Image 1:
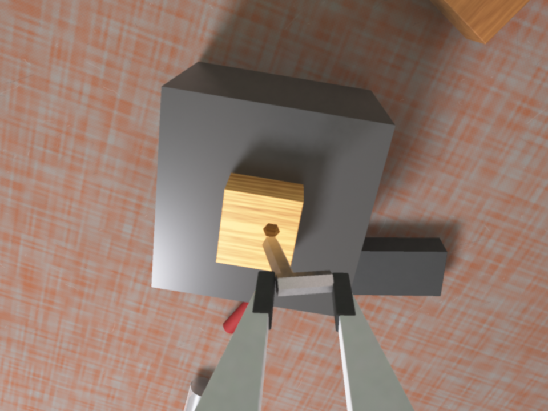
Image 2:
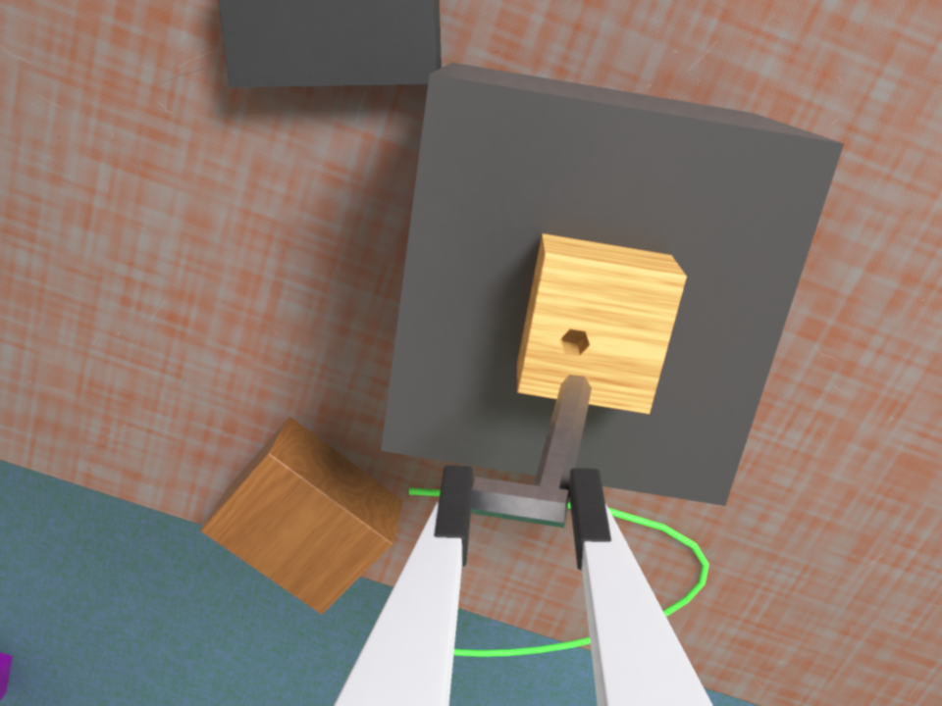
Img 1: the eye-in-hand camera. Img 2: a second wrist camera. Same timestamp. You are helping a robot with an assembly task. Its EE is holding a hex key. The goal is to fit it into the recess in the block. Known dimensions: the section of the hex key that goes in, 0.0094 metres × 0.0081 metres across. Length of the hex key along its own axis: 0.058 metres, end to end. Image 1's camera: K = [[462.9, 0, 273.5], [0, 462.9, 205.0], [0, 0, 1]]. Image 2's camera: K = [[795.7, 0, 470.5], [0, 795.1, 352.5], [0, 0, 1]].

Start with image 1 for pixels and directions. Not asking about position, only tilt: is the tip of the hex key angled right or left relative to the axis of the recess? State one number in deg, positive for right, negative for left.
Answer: -10

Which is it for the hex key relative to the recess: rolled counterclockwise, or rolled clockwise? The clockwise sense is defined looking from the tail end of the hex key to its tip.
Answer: counterclockwise

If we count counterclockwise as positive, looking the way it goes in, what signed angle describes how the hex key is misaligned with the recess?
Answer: 9°

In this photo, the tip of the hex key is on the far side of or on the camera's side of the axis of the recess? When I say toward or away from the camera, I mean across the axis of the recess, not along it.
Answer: camera's side

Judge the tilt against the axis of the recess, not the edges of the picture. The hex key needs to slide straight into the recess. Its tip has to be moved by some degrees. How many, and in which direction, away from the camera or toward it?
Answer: 12 degrees, toward the camera.

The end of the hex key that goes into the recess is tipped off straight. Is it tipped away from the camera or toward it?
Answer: away
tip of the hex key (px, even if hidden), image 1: (270, 243)
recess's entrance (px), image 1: (271, 230)
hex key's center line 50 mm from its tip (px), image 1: (286, 281)
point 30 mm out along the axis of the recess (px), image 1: (268, 257)
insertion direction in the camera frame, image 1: [0.05, -0.42, 0.91]
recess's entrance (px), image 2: (574, 342)
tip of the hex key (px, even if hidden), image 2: (576, 385)
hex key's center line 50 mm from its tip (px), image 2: (549, 498)
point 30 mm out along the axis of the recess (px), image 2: (582, 379)
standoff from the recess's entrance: 23.8 mm
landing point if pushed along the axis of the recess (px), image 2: (570, 355)
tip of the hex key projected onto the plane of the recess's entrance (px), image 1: (273, 223)
